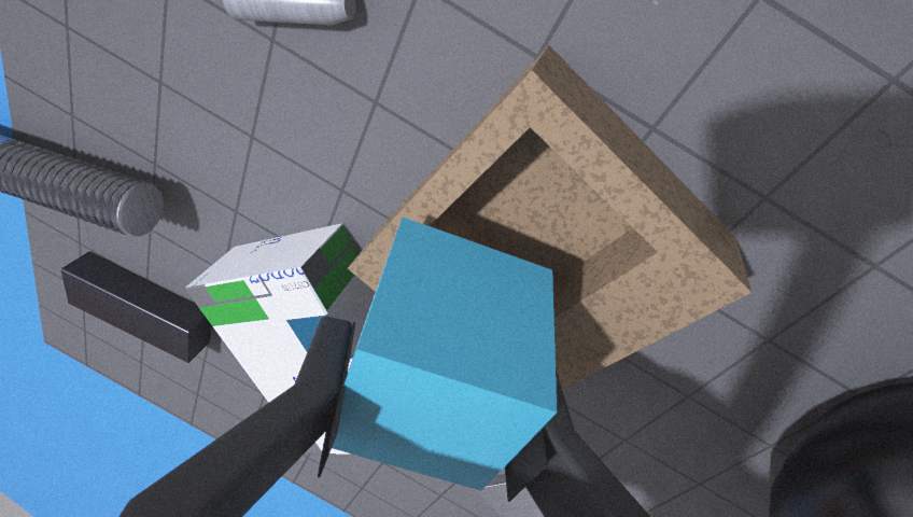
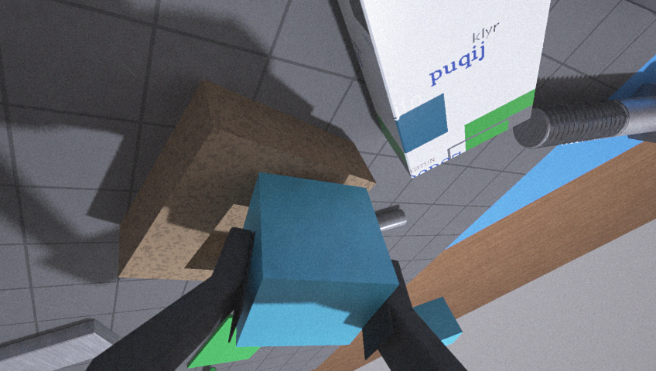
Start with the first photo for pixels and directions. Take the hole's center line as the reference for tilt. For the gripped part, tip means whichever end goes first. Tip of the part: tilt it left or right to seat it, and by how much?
Right by 11.1°
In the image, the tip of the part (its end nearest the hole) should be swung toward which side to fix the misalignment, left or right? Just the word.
right
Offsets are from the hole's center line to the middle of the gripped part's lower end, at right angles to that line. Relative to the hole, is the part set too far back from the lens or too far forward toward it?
Too far back from the lens, 21.7 mm.
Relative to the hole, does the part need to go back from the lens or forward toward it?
Forward toward the lens, 21.7 mm.
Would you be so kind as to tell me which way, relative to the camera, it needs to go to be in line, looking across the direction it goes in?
Toward the camera
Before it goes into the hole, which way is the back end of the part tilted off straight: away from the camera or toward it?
The back end is tilted 3.6° away from the camera.
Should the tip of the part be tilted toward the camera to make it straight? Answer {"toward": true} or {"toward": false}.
{"toward": false}
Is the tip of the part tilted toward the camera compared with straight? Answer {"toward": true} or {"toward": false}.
{"toward": true}
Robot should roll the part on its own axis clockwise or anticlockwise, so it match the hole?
clockwise
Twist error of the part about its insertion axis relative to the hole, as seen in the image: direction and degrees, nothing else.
counterclockwise 18.7°
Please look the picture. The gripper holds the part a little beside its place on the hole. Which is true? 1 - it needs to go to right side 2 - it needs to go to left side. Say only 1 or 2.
1
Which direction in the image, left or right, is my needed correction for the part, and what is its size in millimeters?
Right, 13.5 mm
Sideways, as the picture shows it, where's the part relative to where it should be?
Too far left
